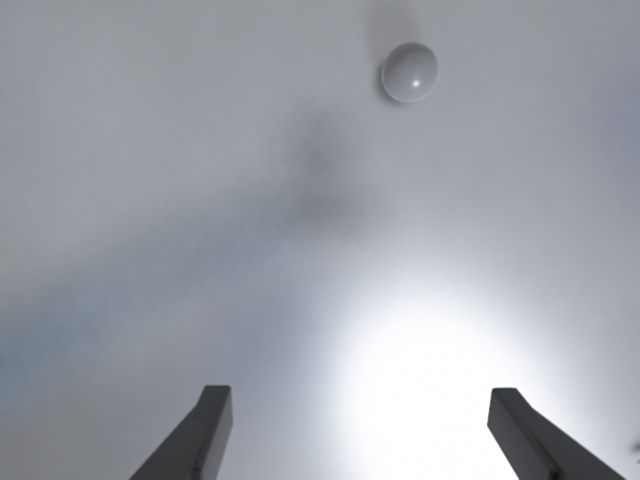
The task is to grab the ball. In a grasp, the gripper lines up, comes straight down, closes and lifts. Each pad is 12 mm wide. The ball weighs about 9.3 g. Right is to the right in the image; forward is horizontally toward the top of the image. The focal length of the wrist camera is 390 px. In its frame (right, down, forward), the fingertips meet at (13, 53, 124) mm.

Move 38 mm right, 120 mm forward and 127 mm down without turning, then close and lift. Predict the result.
It's held firmly, and lifts cleanly.

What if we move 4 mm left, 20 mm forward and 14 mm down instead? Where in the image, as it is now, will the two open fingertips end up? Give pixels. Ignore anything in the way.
(224, 326) and (463, 327)

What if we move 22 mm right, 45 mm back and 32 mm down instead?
(306, 447) and (496, 448)

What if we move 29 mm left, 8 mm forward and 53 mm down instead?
(192, 313) and (374, 314)

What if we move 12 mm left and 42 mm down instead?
(224, 340) and (416, 341)

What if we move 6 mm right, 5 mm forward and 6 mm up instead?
(248, 403) and (518, 404)

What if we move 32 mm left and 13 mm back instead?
(134, 439) and (384, 440)

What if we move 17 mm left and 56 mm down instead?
(221, 325) and (398, 326)
